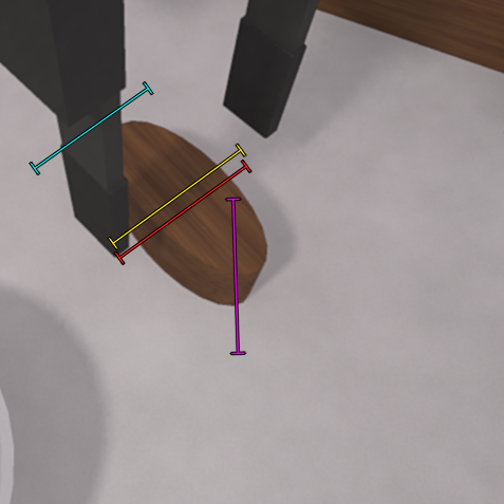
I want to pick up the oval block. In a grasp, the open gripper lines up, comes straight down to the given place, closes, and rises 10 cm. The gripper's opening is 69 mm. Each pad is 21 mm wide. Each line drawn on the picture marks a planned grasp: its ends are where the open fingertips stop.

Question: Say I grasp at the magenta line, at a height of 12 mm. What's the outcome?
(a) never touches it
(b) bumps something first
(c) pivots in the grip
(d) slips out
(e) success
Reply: b
